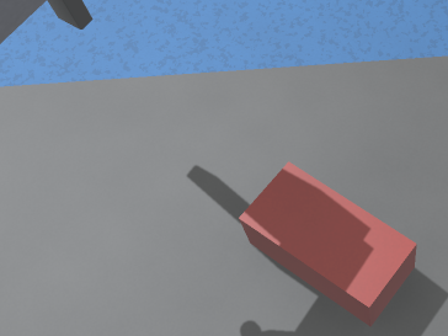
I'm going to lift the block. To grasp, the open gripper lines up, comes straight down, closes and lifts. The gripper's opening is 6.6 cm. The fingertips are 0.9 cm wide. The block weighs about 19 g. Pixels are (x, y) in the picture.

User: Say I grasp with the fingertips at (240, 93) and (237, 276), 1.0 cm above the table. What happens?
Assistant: A finger catches its edge, and pushes it aside.
